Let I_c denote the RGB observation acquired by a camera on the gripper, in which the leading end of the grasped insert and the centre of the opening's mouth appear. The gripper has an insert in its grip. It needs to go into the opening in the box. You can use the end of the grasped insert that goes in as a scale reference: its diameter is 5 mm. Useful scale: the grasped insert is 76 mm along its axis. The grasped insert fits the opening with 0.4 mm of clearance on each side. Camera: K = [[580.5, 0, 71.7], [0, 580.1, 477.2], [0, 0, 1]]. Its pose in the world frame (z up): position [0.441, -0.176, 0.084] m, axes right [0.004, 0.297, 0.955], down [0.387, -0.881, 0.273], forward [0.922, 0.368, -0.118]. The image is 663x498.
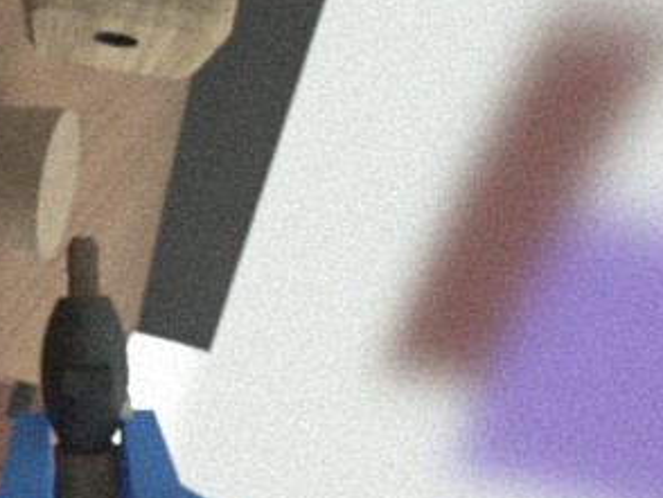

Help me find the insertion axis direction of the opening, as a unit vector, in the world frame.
[-0.71, 0.70, -0.08]
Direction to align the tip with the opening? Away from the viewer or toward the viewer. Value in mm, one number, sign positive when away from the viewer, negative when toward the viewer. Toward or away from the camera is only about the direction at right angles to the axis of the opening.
-9.8
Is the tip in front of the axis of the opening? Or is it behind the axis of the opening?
Behind
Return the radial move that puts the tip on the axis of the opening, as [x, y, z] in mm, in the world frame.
[-6.7, -6.6, 2.8]
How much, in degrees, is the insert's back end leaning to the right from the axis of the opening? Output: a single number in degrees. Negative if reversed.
9
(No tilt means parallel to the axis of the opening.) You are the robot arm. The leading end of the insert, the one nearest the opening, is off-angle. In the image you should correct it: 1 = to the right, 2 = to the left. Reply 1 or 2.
1
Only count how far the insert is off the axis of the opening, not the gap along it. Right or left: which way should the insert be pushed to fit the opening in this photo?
It should be pushed to the right.
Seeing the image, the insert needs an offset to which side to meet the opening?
The right
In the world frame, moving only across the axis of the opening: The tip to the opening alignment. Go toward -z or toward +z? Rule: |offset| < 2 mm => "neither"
+z
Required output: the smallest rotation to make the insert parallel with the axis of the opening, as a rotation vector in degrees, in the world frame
[6, 6, -2]
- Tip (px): [82, 236]
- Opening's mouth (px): [115, 40]
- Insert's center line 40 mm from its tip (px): [86, 480]
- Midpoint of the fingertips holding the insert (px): [84, 442]
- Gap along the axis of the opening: 22.2 mm
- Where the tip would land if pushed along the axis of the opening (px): [105, 60]
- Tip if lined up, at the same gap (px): [89, 238]
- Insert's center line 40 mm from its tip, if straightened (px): [51, 478]
